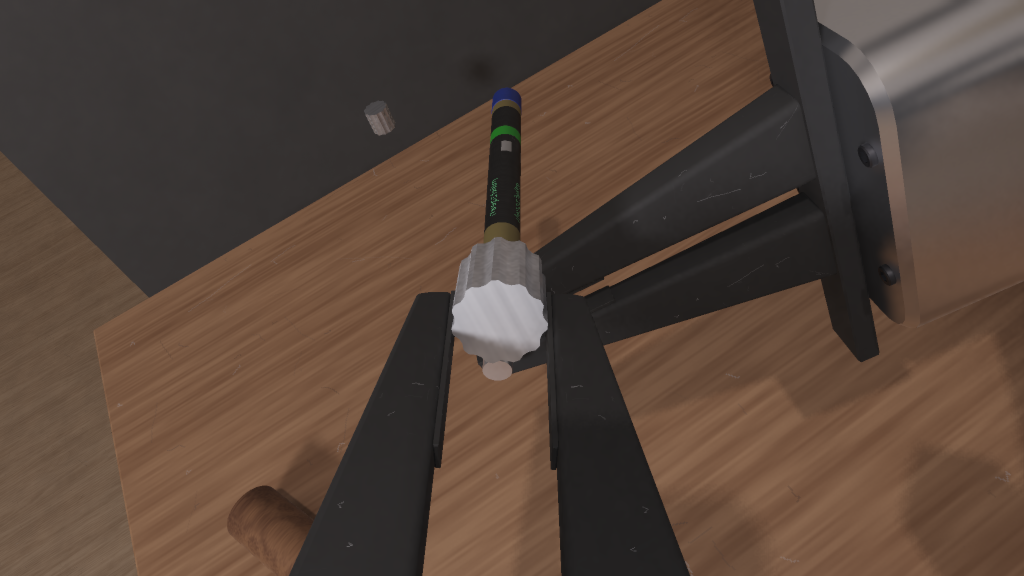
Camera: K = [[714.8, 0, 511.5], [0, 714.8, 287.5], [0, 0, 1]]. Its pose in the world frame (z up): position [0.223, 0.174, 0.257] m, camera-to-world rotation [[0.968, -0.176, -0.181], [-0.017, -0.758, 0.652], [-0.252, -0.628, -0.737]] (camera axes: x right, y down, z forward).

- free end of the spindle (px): (497, 370)
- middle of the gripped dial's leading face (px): (501, 276)
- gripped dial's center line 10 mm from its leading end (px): (500, 300)
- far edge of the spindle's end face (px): (497, 380)
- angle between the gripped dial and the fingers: 11 deg
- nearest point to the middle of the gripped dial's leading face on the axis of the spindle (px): (497, 378)
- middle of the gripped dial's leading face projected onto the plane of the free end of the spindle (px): (502, 269)
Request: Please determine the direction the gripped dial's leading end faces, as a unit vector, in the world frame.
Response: [-0.06, 0.93, -0.35]
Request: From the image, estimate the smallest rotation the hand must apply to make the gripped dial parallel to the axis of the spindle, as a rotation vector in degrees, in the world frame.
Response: [13, 0, -3]
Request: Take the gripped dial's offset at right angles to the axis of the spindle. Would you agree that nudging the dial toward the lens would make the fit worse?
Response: Yes
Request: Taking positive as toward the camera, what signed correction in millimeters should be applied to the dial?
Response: -31.4 mm
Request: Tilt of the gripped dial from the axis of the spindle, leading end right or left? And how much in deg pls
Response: 1 deg right
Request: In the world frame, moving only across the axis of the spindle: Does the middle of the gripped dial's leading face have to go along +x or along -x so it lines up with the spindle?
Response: -x
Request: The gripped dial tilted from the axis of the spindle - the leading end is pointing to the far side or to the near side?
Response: far side
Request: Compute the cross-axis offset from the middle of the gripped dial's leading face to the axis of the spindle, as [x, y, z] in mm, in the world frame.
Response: [-9.3, -4.0, -29.8]
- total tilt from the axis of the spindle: 14 deg
